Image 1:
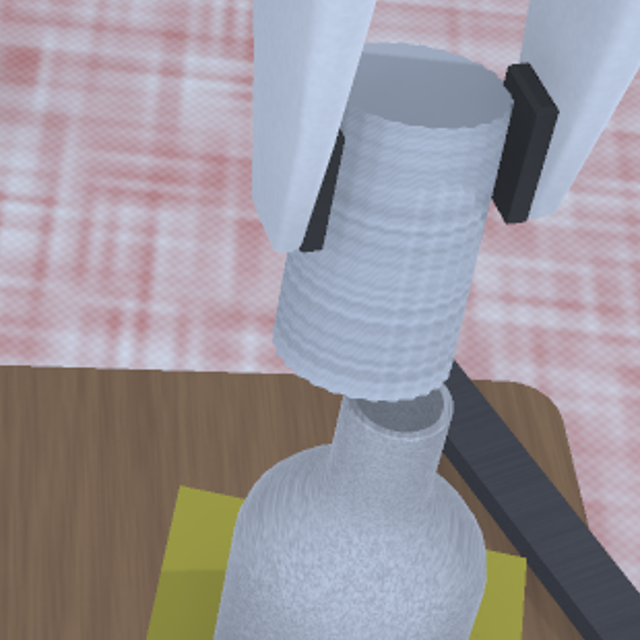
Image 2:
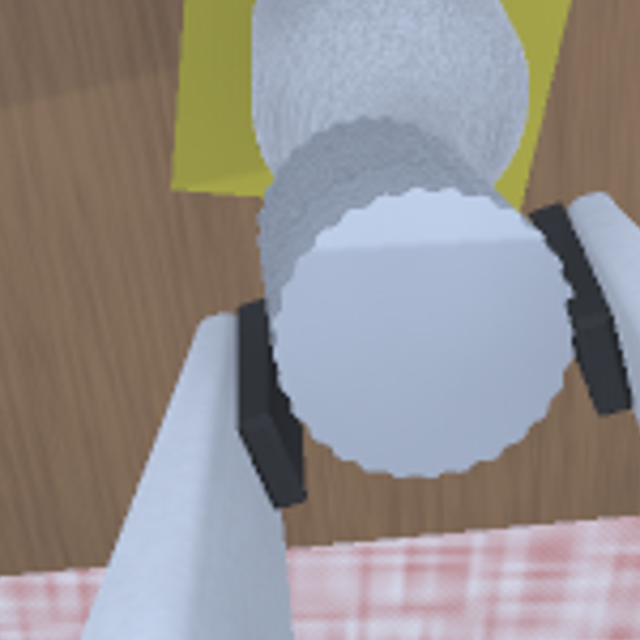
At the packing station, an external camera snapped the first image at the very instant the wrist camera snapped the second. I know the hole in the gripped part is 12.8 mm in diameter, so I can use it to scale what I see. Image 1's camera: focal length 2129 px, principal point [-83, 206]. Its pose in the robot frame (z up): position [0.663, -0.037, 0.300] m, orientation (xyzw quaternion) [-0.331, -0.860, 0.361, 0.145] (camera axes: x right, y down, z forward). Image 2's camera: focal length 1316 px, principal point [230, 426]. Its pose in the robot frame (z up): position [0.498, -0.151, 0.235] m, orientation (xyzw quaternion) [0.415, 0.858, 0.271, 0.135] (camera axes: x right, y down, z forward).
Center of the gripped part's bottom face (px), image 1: [361, 350]
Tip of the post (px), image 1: [399, 398]
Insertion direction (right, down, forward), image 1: [-0.01, 0.72, 0.70]
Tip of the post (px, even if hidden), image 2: [418, 221]

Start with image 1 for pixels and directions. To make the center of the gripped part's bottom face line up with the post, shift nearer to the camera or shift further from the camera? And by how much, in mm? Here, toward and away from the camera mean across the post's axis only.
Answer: 0.9 mm nearer

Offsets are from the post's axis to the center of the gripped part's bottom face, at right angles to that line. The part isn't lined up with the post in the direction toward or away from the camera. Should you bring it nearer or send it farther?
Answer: Nearer
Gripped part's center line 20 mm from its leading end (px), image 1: [396, 180]
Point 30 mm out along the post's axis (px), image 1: [453, 188]
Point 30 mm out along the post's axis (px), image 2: [467, 423]
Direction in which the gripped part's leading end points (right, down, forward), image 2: [-0.01, -0.36, 0.93]

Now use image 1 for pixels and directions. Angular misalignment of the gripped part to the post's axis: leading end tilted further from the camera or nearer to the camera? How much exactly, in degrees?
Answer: 14 degrees nearer

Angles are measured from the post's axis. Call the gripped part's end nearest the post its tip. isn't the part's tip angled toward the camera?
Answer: yes
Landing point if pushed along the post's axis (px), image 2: [364, 203]
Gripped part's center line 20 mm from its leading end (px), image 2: [401, 292]
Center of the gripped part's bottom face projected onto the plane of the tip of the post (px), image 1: [354, 380]
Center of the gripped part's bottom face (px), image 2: [369, 228]

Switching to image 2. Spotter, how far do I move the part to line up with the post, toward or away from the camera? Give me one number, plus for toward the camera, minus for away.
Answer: -2.8 mm

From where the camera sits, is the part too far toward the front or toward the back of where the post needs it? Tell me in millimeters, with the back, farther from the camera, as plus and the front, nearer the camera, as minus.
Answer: -2.8 mm
